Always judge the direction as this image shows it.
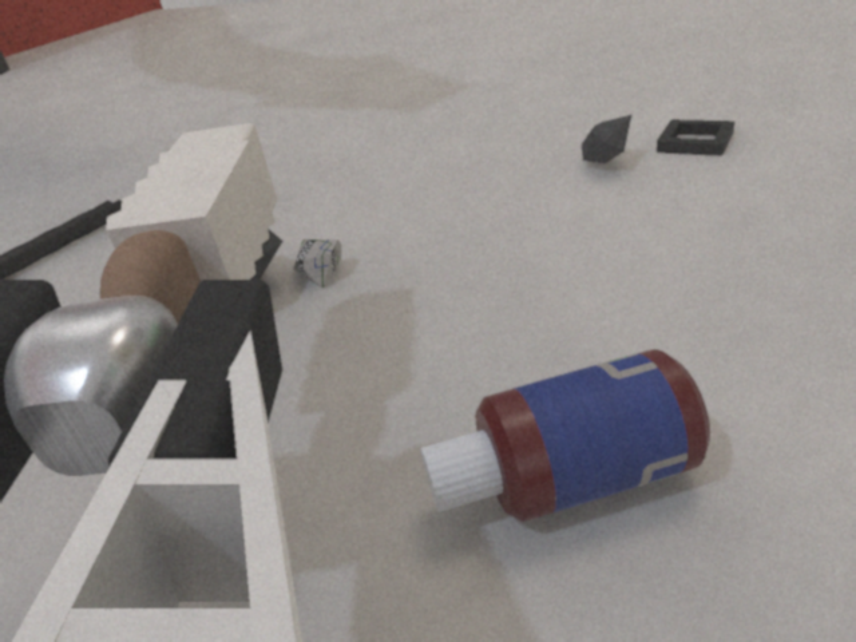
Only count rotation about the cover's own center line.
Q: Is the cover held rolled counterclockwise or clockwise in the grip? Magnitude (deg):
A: Counterclockwise, 8 deg
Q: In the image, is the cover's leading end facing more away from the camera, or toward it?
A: Away
